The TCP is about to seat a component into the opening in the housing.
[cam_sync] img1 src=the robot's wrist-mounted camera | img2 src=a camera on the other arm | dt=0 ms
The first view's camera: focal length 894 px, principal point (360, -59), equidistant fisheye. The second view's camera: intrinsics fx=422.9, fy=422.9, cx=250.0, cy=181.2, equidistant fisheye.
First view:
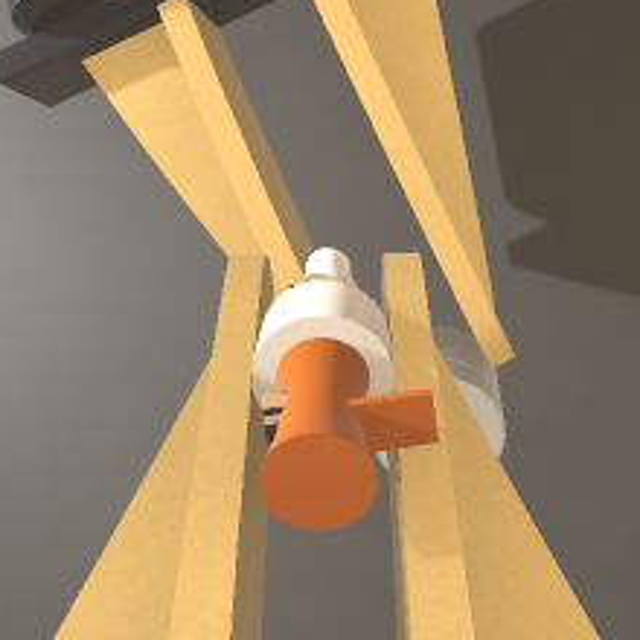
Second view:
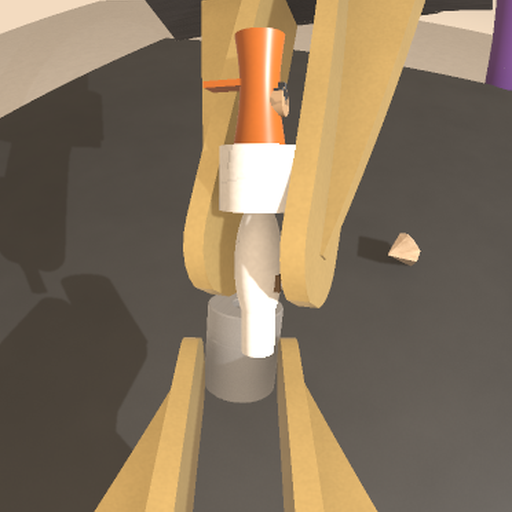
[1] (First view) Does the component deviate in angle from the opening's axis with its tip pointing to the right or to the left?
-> Left
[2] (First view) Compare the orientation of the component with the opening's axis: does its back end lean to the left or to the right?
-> Right
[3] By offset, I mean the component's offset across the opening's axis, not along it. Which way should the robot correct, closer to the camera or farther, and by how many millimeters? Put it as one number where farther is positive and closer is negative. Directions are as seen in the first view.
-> +23.4 mm
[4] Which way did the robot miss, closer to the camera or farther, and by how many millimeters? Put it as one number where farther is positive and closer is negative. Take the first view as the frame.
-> -23.4 mm
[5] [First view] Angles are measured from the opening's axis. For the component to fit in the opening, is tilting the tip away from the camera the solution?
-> Yes
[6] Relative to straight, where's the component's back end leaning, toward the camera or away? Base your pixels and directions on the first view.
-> It's leaning away from the camera.
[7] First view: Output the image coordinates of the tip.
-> (328, 268)
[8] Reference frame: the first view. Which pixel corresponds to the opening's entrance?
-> (439, 437)
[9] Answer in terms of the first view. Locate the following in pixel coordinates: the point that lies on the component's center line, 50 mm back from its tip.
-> (319, 452)
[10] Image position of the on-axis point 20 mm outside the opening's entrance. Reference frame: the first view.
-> (438, 506)
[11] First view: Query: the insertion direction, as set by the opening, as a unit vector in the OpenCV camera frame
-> [0.08, 0.11, 0.99]
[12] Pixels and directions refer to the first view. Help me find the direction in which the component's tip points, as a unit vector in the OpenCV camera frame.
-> [-0.02, 0.06, 1.00]
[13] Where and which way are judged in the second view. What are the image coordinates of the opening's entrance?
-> (245, 303)
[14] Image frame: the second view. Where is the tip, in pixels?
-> (257, 351)
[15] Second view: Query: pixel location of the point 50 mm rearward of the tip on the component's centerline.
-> (259, 63)
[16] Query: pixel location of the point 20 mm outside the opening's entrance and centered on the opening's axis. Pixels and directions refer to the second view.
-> (252, 224)
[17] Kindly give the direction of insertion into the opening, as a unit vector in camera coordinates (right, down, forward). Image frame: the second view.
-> [-0.08, 0.99, 0.10]
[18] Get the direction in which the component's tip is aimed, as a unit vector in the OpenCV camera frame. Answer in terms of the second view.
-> [-0.01, 1.00, 0.02]
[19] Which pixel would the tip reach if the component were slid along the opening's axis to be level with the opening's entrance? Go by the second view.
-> (256, 366)
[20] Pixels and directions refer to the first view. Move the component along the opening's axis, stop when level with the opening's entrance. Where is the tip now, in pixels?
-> (331, 262)
